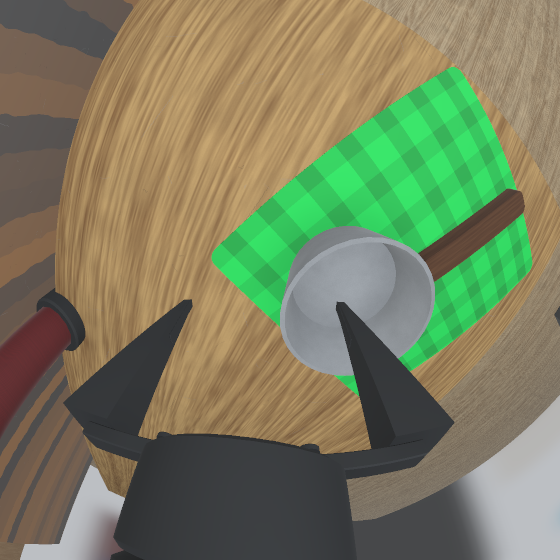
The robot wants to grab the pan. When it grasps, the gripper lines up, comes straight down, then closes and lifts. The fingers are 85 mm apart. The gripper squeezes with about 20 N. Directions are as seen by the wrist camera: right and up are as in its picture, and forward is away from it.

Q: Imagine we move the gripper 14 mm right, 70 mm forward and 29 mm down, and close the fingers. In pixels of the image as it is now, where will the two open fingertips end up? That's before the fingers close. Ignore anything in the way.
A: (235, 329) and (332, 330)

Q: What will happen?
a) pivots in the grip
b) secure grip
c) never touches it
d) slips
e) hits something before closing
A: a
